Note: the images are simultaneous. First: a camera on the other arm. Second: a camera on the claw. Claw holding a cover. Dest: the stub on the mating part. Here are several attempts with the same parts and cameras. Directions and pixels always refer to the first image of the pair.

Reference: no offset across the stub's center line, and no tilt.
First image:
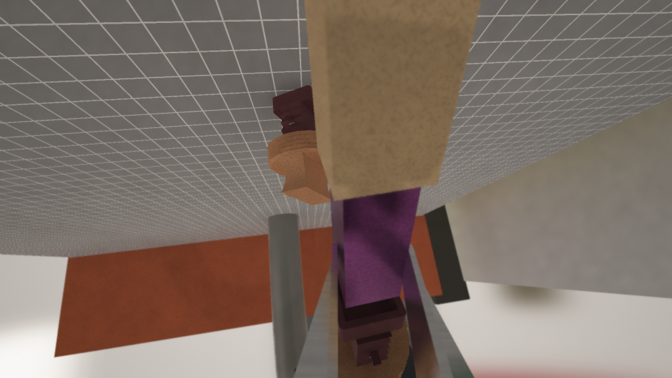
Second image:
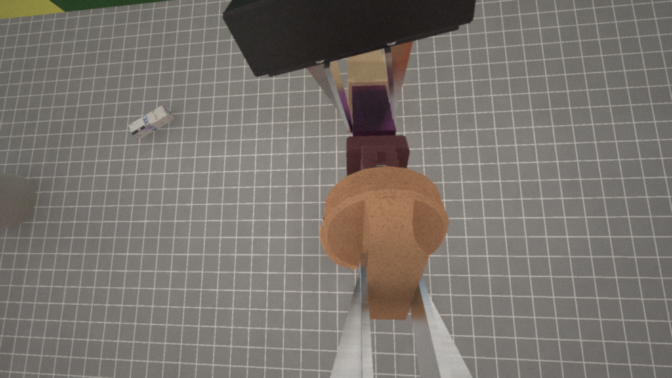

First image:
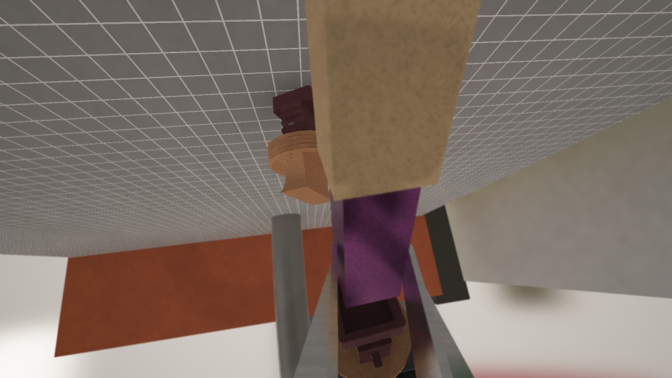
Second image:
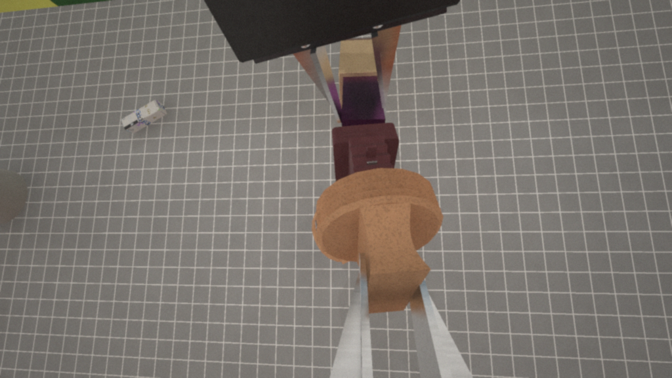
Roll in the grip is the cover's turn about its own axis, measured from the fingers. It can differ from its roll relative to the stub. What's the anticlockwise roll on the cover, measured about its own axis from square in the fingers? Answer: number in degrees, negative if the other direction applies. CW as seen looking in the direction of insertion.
0

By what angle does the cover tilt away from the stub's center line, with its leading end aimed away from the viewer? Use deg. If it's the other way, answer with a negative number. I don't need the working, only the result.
-10

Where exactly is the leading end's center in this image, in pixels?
[363, 299]

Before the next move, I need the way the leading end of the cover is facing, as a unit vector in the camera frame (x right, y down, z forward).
[-0.10, -0.69, -0.71]

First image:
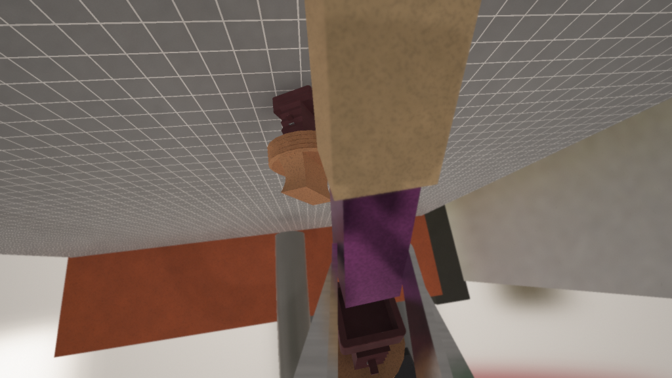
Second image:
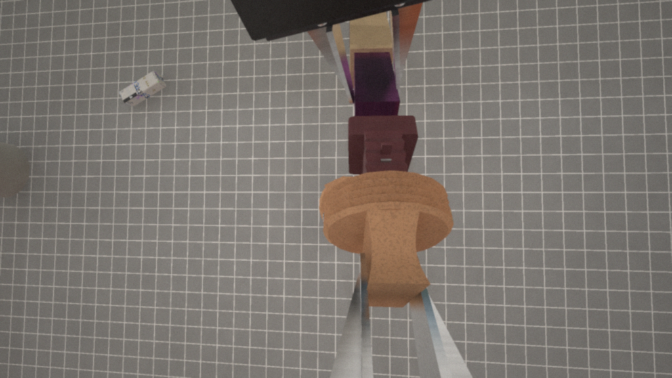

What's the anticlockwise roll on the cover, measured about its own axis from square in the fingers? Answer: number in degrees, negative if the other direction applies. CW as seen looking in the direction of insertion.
0

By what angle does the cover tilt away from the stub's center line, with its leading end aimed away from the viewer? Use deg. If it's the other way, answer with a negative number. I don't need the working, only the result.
-8

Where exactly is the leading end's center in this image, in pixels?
[366, 307]

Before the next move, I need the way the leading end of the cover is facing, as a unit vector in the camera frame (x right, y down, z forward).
[0.00, -0.71, -0.70]

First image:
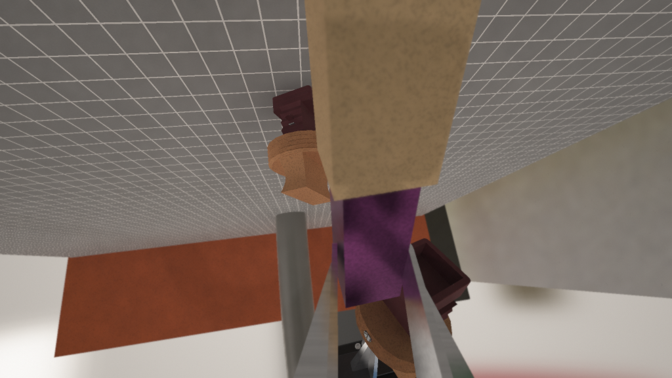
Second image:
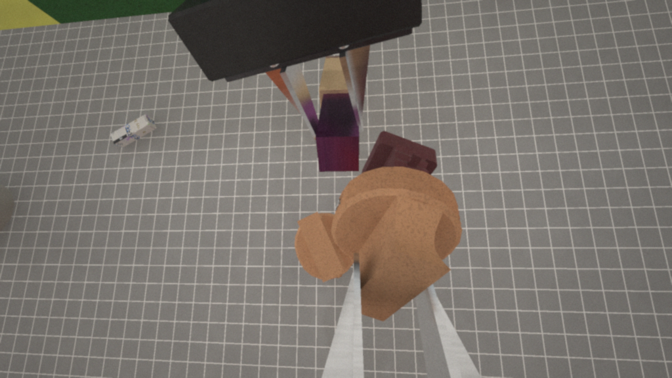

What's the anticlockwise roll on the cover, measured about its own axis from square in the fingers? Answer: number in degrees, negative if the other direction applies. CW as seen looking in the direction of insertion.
-19

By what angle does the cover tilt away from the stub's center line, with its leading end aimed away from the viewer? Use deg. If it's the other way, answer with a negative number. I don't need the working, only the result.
4

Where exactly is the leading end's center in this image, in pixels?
[427, 267]

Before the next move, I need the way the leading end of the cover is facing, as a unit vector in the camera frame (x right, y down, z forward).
[0.14, -0.80, -0.58]

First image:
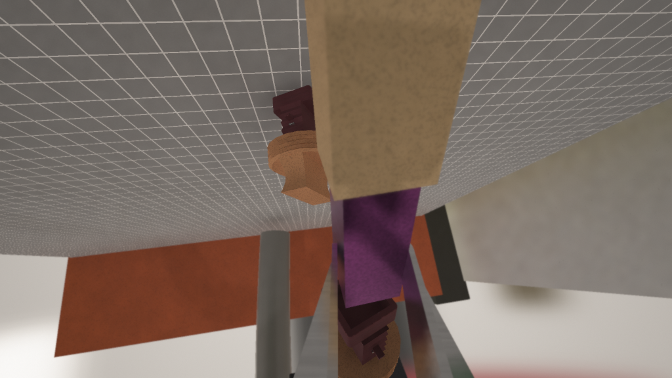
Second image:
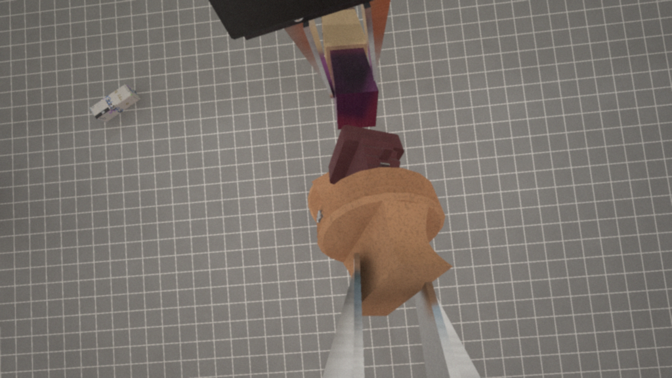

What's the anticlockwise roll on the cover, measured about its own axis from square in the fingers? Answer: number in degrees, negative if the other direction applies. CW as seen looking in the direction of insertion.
-18

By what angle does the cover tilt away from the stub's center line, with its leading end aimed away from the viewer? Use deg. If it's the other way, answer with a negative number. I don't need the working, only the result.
0

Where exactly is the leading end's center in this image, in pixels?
[358, 297]

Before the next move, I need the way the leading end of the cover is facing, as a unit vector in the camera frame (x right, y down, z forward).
[-0.04, -0.80, -0.60]

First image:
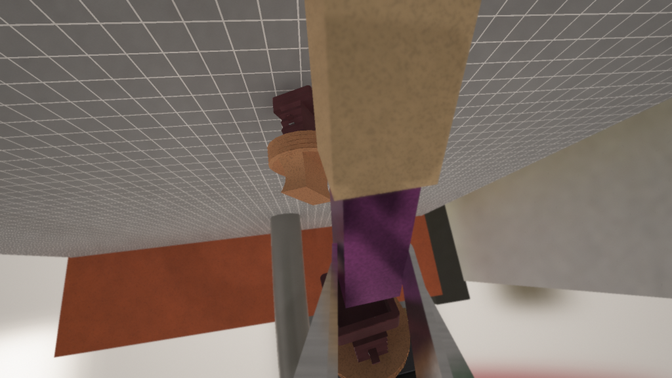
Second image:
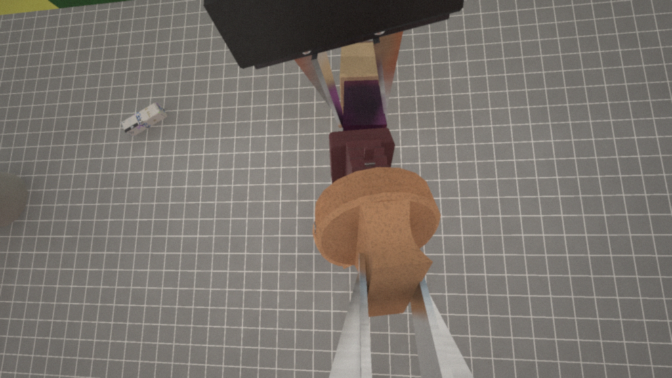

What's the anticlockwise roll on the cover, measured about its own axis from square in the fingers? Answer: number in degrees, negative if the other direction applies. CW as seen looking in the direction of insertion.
-2

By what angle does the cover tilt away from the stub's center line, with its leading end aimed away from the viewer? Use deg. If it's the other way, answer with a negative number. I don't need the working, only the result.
-7

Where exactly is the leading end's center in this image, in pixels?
[357, 293]

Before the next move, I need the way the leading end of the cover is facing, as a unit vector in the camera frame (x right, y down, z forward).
[-0.14, -0.72, -0.67]
